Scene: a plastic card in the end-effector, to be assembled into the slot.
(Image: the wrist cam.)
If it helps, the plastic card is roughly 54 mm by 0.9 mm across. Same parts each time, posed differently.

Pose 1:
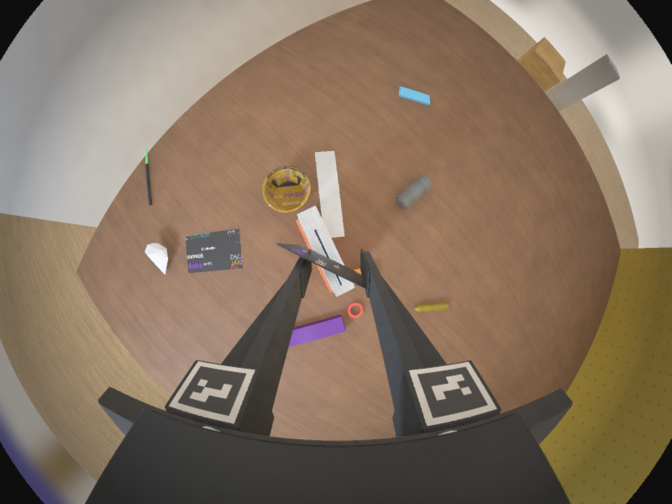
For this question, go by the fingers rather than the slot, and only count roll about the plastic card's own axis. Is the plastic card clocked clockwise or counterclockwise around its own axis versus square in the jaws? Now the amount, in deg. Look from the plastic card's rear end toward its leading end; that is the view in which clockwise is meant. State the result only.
clockwise, 27 degrees
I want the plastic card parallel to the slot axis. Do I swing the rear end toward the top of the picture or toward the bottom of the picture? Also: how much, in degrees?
up, 2 degrees
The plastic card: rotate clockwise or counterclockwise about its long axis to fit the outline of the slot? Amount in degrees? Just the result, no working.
clockwise, 38 degrees

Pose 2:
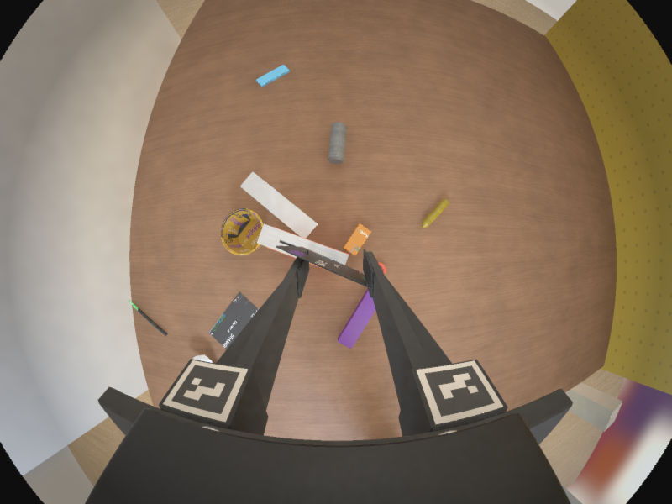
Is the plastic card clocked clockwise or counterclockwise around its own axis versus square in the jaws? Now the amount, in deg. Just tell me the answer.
clockwise, 24 degrees
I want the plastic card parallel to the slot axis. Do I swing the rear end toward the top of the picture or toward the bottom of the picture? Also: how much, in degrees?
up, 3 degrees
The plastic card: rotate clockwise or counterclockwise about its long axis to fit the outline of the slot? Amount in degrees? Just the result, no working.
counterclockwise, 3 degrees

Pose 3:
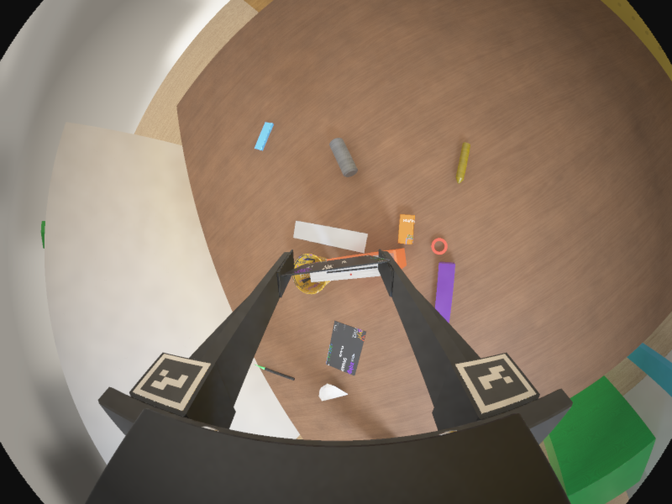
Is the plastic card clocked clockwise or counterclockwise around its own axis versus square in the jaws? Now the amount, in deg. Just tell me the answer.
counterclockwise, 7 degrees
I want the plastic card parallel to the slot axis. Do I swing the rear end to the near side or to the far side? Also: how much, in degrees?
far side, 25 degrees
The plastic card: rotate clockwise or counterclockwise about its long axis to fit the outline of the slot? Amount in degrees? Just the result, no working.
0 degrees

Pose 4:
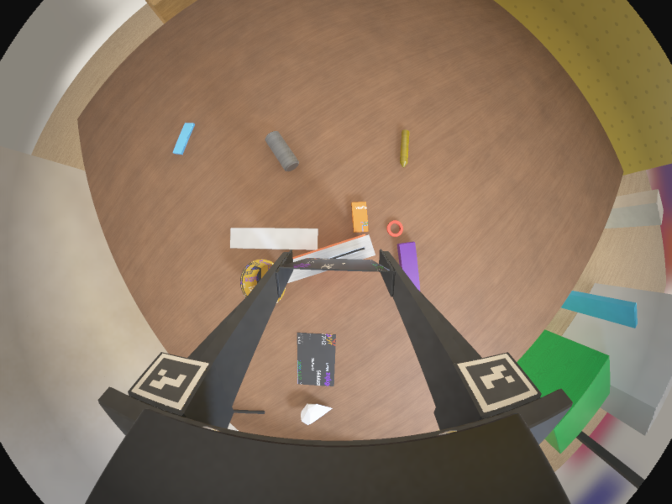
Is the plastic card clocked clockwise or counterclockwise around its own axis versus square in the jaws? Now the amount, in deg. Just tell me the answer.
clockwise, 2 degrees
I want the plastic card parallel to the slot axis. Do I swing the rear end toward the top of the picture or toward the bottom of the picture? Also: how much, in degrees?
up, 1 degree
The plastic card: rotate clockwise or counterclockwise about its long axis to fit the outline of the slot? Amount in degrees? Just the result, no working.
counterclockwise, 20 degrees

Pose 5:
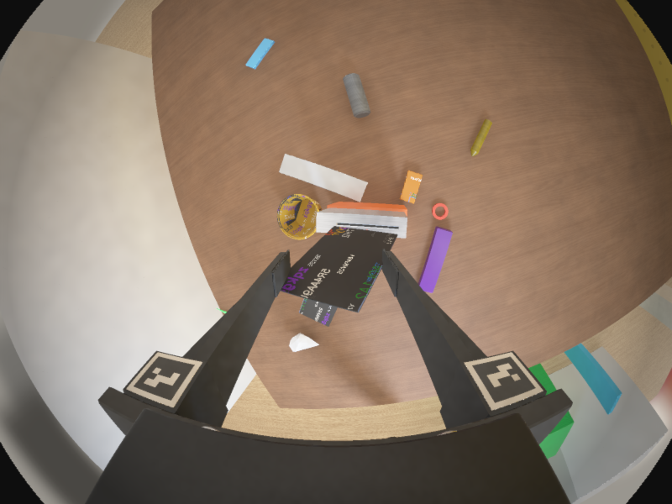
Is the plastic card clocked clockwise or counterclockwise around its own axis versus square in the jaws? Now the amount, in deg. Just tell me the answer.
counterclockwise, 4 degrees
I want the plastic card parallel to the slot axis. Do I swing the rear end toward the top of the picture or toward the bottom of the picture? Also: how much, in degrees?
up, 16 degrees
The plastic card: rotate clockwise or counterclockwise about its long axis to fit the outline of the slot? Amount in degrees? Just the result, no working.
clockwise, 1 degree

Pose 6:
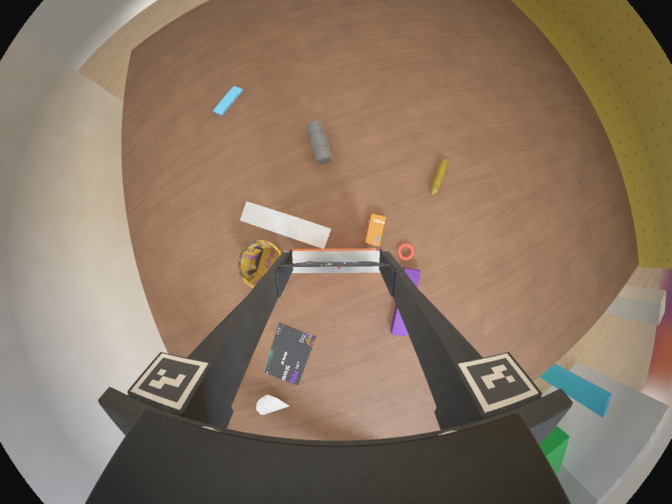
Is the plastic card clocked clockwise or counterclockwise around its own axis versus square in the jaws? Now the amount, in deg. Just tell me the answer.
0 degrees
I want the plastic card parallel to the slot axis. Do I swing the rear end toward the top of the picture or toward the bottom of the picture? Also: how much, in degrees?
down, 1 degree
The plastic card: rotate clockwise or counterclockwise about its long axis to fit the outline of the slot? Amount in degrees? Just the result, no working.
0 degrees

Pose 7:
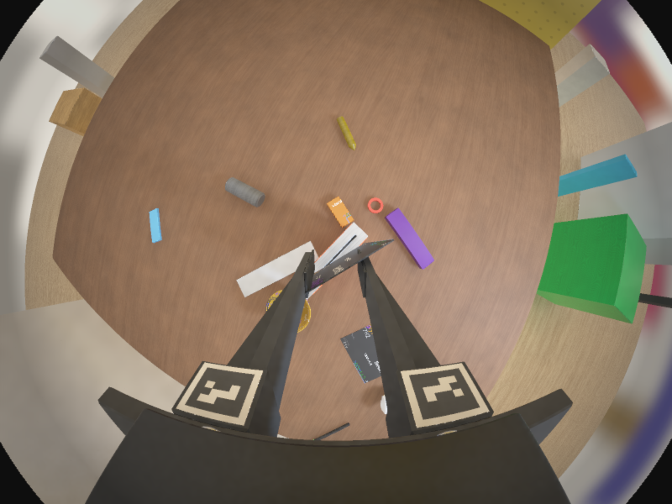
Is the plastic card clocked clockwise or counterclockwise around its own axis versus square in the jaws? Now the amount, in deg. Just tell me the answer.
counterclockwise, 30 degrees
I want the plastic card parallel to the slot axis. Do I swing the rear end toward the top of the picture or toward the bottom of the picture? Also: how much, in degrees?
0 degrees
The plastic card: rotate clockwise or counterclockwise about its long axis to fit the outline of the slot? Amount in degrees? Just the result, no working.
counterclockwise, 15 degrees

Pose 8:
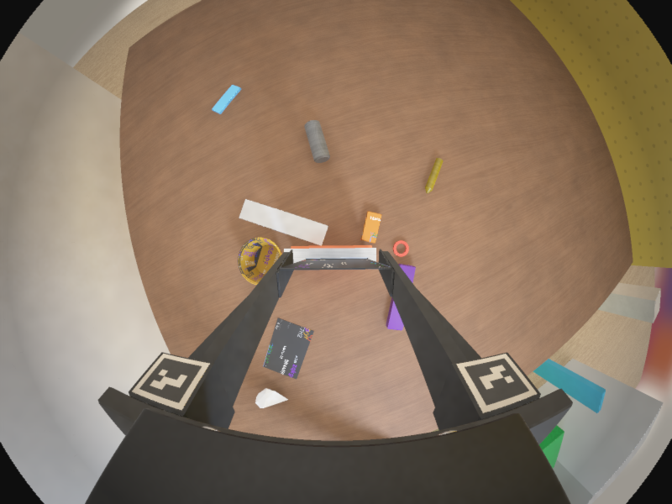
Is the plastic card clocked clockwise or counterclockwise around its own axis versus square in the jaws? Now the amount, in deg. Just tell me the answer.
0 degrees
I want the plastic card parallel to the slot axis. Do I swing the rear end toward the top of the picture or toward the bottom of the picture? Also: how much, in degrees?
0 degrees
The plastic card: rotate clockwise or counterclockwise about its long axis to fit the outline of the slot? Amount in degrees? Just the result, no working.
0 degrees
